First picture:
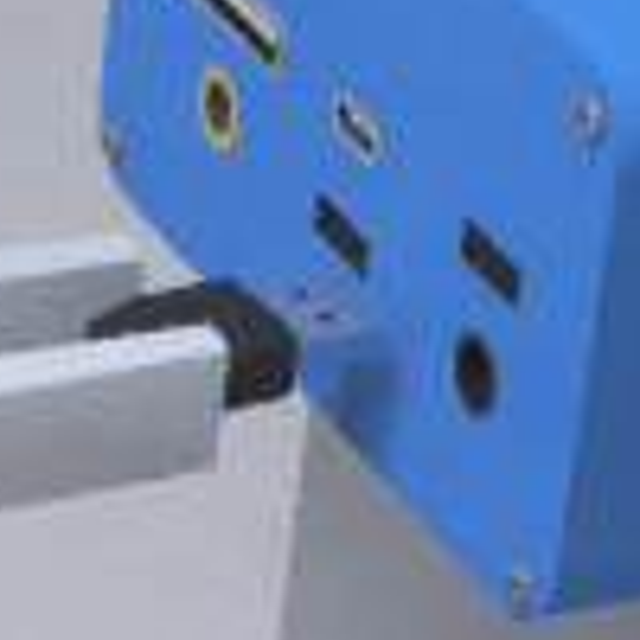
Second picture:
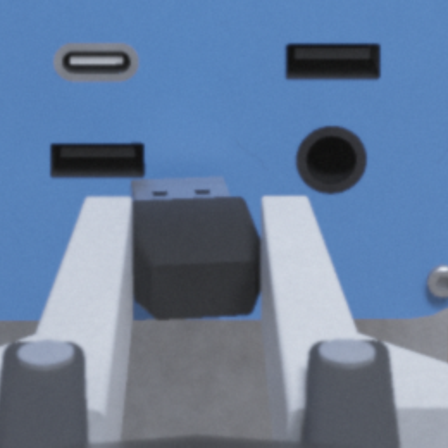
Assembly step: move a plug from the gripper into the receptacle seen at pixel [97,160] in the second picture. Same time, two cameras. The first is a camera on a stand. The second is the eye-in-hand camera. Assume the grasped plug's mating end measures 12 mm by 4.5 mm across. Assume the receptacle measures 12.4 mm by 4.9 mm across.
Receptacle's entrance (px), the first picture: (342, 236)
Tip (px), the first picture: (356, 314)
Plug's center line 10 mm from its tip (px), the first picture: (277, 332)
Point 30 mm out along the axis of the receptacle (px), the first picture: (89, 273)
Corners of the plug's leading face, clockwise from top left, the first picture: (328, 270), (390, 322), (385, 359), (323, 306)
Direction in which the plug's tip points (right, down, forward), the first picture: [0.90, -0.19, 0.40]
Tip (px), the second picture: (177, 194)
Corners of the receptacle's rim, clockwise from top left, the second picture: (49, 142), (145, 142), (145, 178), (50, 178)
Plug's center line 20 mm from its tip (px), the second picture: (193, 253)
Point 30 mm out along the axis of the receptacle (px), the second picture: (79, 248)
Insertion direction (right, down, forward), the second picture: [-0.02, -0.17, 0.98]
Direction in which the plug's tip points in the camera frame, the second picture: [-0.12, -0.17, 0.98]
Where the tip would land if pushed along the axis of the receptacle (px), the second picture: (177, 186)
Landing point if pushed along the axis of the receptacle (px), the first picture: (382, 310)

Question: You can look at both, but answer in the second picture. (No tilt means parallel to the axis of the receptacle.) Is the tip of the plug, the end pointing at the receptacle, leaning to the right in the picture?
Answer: No

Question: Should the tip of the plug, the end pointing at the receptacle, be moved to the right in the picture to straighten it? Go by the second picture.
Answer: Yes

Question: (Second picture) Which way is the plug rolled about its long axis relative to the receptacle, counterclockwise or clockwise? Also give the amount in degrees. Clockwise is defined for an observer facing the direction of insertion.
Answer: 0°

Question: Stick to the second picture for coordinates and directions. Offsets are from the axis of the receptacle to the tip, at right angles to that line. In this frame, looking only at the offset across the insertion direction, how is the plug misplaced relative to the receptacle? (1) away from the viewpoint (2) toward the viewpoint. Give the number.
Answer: 1

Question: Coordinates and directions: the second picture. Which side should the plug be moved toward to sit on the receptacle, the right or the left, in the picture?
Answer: left

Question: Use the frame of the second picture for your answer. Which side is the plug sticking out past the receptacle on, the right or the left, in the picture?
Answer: right

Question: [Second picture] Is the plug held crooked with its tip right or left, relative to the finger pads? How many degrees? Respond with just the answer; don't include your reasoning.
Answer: 6° left

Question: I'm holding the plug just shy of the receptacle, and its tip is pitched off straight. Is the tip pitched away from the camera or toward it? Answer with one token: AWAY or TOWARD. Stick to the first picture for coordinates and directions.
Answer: AWAY

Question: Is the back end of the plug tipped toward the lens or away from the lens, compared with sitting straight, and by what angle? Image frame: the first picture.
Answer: Toward the lens, 5°

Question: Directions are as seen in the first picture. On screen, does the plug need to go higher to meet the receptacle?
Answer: Yes

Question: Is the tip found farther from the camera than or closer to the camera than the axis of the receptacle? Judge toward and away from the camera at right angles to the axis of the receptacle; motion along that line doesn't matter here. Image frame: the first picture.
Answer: Closer

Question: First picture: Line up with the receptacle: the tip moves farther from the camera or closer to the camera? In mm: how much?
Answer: 6.8 mm farther
